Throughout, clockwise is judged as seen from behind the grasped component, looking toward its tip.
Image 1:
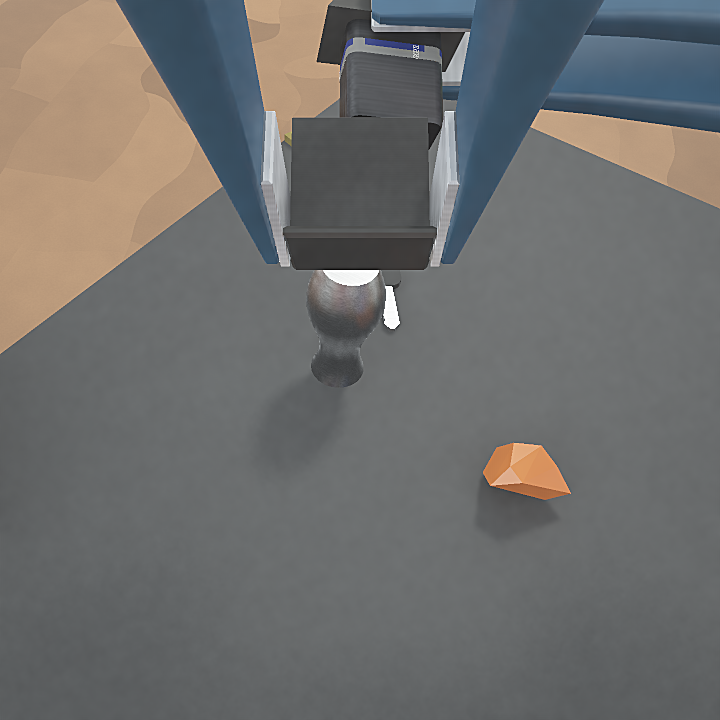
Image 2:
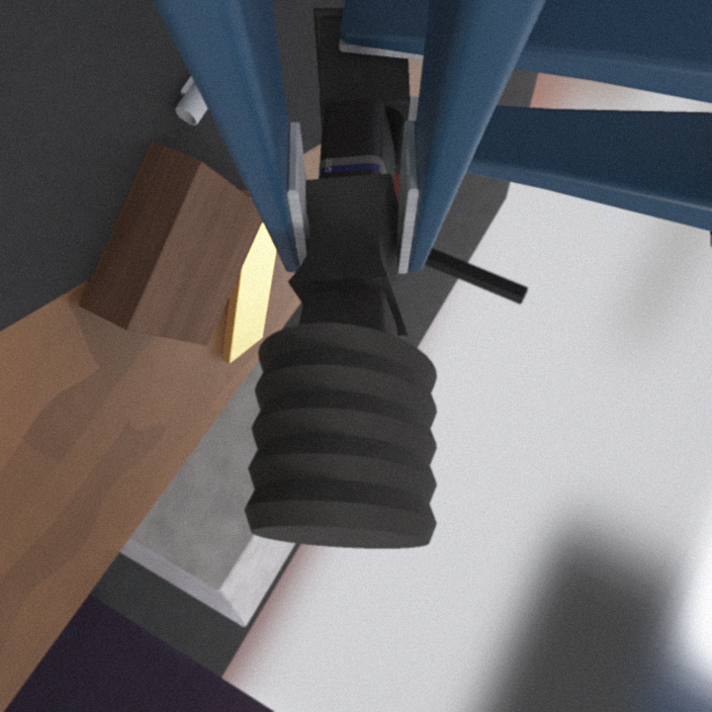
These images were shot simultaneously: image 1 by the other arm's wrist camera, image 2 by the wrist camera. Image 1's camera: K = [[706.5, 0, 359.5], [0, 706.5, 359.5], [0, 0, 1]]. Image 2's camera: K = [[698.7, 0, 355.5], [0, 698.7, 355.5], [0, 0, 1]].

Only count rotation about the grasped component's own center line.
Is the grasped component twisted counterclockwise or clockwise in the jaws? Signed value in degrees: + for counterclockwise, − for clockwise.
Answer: 11
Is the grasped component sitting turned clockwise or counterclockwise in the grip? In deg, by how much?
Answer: 11 deg counterclockwise
